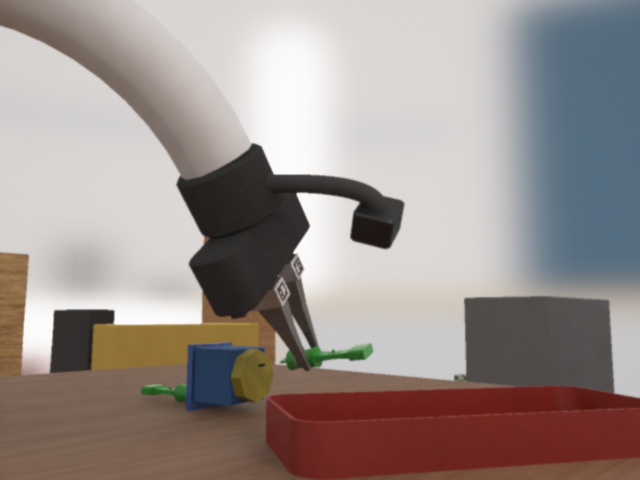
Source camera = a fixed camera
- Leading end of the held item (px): (282, 361)
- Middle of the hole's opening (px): (261, 365)
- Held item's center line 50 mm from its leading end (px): (333, 355)
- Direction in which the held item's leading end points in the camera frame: [-0.88, 0.19, 0.43]
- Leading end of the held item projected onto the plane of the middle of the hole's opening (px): (257, 359)

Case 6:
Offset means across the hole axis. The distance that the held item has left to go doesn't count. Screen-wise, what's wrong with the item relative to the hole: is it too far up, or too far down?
It's too far up on the screen.

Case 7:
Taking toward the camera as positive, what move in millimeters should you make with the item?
-6 mm

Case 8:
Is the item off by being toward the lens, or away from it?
Toward the lens, 6 mm.

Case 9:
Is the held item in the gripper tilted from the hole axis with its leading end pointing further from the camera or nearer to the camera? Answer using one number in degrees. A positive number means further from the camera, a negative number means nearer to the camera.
-5

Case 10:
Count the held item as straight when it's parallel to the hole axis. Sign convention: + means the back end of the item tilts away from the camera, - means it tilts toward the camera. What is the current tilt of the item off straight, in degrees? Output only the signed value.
+5

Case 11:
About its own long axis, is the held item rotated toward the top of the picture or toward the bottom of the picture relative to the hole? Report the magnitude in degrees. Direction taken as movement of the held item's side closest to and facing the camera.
Hard to tell from this view: probably between 3° up and 32° down. I'd look again from closer, or from another side.

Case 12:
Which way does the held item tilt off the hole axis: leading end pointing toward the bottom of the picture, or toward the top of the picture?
Down
